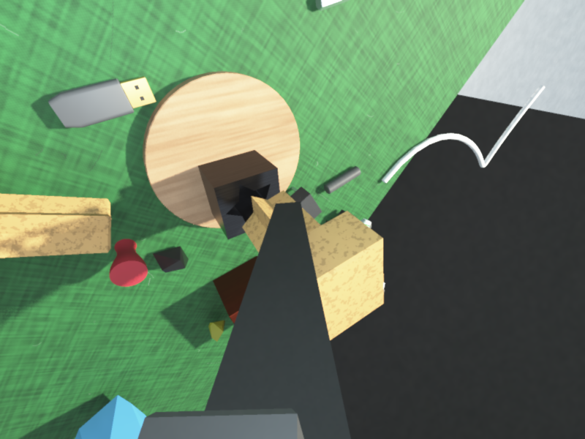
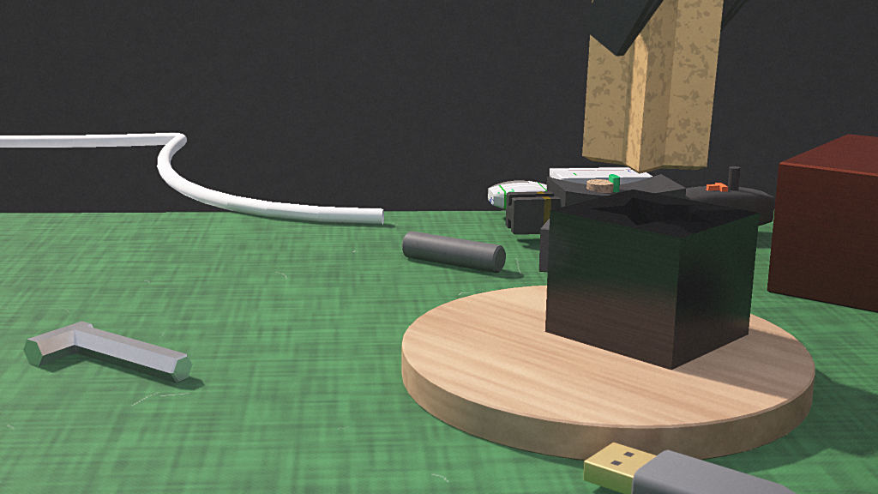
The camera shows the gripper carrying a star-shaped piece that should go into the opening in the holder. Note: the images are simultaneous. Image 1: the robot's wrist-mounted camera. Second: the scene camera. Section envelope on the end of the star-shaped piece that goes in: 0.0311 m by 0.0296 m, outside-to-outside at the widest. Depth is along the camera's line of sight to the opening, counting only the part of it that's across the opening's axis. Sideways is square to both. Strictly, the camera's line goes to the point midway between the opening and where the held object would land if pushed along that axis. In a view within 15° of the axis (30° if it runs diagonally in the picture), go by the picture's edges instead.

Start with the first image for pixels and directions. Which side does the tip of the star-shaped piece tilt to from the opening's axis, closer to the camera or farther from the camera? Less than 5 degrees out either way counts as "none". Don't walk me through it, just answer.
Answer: none

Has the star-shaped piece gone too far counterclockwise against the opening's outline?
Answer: Yes

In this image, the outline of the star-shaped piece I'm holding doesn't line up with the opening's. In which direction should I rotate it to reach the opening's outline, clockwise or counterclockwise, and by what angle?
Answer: Clockwise, 10°.

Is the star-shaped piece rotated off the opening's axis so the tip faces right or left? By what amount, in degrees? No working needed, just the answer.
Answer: right, 1 degree

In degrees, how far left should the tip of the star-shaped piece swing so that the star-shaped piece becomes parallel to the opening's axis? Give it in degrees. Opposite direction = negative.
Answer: 1
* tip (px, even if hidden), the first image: (266, 212)
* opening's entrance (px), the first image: (252, 204)
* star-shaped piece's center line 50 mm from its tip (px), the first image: (311, 266)
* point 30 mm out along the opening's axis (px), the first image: (275, 231)
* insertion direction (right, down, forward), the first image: [-0.51, -0.50, 0.70]
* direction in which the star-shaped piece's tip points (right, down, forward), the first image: [-0.47, -0.49, 0.73]
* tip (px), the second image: (645, 161)
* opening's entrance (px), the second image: (654, 211)
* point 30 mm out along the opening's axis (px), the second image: (662, 94)
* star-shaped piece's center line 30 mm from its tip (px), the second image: (655, 43)
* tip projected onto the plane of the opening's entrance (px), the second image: (642, 209)
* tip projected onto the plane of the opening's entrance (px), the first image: (257, 202)
